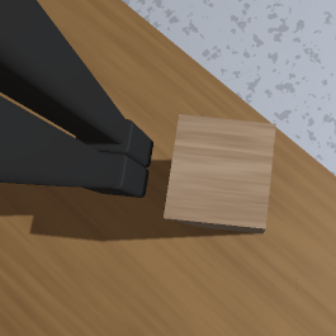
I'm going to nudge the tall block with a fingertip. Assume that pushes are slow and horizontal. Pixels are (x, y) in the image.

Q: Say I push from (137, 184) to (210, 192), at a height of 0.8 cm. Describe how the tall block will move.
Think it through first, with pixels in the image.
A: In the image, it goes mostly right.
The center of mass is at (229, 186). Projected to the push's height, it's at (234, 194).
The push's line passes through the center of mass.
Pushing right, through the center of mass, slides it with almost no turn.
Answer: It slides along with almost no turn.
